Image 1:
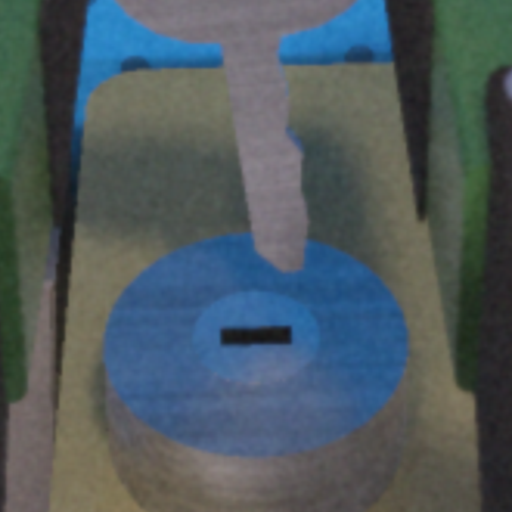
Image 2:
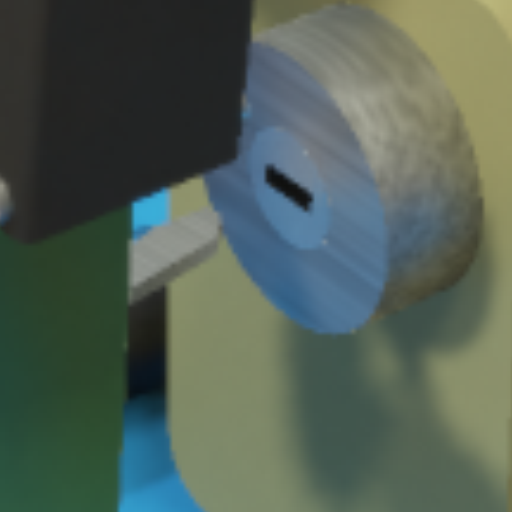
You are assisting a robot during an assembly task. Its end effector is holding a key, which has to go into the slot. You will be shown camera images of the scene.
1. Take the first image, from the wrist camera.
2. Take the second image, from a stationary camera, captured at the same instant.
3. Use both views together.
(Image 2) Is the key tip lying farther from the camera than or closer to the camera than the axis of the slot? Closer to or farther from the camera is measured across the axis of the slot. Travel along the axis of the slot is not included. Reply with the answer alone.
Farther
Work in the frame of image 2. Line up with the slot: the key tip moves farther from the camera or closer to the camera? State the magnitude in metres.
Closer, 0.005 m
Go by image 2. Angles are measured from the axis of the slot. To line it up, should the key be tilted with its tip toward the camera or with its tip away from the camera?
Tilt it 4° with its tip toward the camera.
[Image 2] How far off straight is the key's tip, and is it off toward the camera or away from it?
4°, away from the camera
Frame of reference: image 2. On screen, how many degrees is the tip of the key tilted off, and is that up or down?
6°, up
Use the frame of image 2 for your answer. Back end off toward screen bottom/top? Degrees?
Toward screen bottom, 6°
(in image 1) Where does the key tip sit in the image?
(292, 264)
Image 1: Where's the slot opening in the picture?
(255, 336)
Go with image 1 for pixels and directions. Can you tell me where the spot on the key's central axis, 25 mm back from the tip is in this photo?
(258, 51)
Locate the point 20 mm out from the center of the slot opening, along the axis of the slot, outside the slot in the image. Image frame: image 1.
(254, 173)
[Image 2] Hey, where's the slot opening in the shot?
(289, 188)
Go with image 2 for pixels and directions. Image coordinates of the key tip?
(214, 219)
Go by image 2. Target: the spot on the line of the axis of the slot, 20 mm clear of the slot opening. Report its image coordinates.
(121, 259)
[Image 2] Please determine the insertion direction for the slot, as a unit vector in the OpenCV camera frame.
[0.76, -0.29, 0.58]
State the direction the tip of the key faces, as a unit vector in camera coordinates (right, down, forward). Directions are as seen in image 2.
[0.68, -0.36, 0.64]
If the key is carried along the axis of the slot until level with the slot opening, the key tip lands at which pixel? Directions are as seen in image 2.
(265, 197)
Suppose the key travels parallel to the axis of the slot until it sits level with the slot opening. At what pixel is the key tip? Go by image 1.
(292, 312)
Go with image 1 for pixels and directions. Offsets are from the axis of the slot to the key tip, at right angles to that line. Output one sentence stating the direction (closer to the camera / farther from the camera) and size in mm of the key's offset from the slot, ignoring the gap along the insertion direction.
The key is 3 mm farther from the camera.
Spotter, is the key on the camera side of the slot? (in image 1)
No
